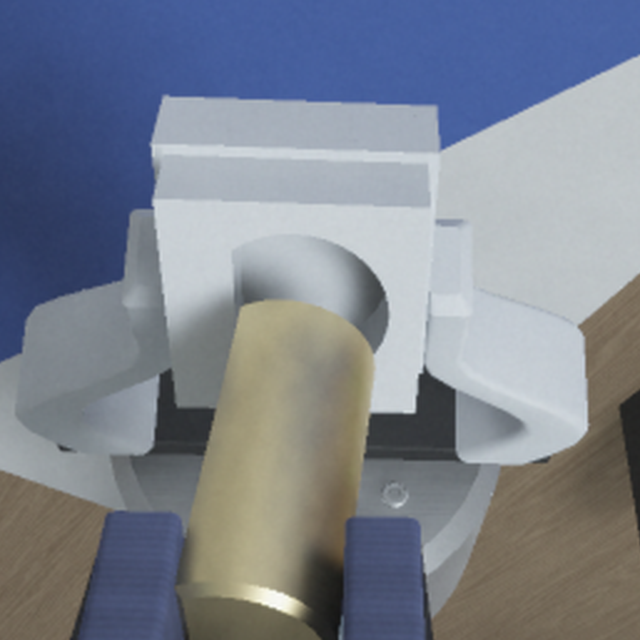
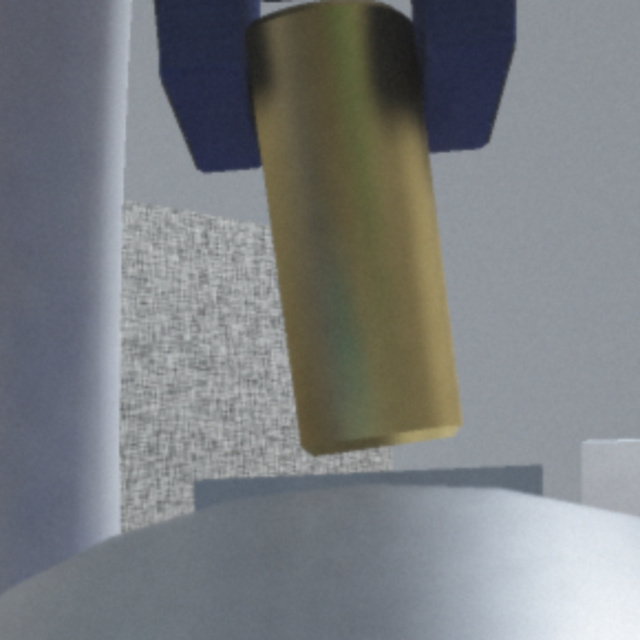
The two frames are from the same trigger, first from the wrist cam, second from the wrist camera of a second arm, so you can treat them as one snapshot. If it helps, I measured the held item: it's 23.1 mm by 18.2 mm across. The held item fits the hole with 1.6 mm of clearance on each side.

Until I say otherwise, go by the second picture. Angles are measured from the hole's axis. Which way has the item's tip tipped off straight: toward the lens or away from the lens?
Away from the lens, by 7°.
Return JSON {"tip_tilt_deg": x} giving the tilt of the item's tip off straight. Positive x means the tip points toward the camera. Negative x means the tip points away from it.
{"tip_tilt_deg": -7}
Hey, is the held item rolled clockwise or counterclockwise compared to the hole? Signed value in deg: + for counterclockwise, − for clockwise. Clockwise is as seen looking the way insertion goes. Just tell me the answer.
0
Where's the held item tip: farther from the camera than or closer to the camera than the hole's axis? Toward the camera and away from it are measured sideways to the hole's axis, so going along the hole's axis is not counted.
closer
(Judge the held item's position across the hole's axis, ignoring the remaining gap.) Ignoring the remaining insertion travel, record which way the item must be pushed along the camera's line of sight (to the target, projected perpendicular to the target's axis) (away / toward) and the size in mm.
Away, 4 mm
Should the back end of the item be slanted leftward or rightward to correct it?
It should be slanted rightward.
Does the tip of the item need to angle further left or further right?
Further left
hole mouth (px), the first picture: [294, 314]
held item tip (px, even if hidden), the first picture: [293, 355]
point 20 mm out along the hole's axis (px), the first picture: [287, 411]
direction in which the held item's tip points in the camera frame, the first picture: [0.09, -0.79, 0.61]
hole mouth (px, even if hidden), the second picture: [364, 486]
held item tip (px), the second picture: [362, 449]
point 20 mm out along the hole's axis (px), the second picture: [358, 320]
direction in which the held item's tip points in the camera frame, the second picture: [0.14, 0.99, 0.07]
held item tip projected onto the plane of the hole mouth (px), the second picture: [364, 483]
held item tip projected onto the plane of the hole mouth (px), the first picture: [295, 337]
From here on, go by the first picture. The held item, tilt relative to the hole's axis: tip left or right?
right
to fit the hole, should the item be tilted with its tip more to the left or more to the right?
left
